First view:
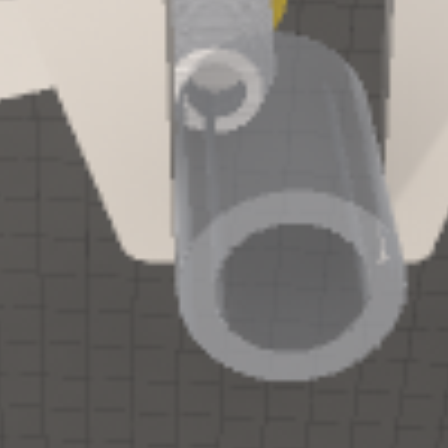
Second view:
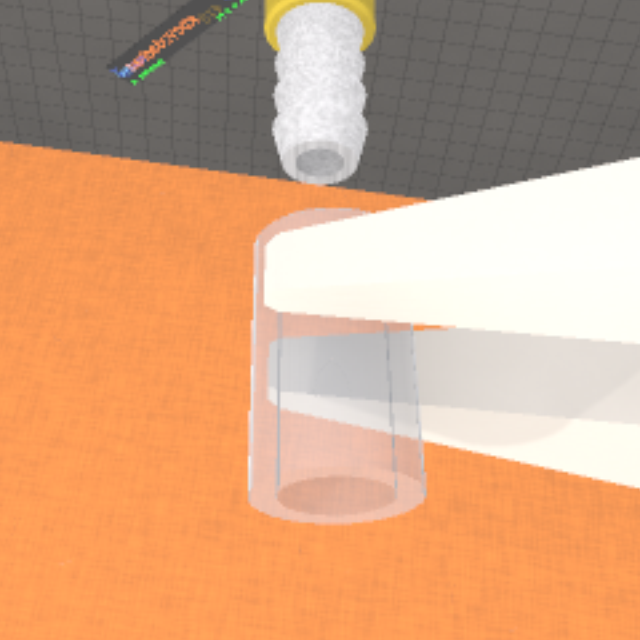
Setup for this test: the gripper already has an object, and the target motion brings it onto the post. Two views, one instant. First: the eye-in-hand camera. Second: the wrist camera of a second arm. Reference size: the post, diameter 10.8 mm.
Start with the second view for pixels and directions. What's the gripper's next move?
Tilt the object's back end 2° to the near side, pivoting on its leading end. Shift the object 1.1 mm left and 4.7 mm to the near side. Then guide it straight on.
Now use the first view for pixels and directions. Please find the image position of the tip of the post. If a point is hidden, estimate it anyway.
(215, 91)
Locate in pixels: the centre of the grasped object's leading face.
(270, 119)
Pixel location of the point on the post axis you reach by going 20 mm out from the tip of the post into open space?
(213, 213)
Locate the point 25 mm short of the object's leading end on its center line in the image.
(291, 285)
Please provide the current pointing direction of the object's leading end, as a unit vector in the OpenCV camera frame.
[-0.04, -0.55, 0.84]
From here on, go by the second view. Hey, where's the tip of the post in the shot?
(320, 163)
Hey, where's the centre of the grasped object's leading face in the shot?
(330, 245)
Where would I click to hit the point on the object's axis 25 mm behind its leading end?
(336, 491)
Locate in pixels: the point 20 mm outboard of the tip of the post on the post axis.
(320, 334)
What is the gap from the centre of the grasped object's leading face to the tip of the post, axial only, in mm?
7.4 mm
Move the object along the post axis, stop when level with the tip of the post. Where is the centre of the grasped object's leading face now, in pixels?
(330, 187)
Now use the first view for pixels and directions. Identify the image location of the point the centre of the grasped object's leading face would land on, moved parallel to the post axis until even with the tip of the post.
(268, 77)
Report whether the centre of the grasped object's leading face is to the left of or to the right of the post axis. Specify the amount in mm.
Right, 4.7 mm
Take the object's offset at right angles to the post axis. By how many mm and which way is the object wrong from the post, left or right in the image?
4.7 mm right
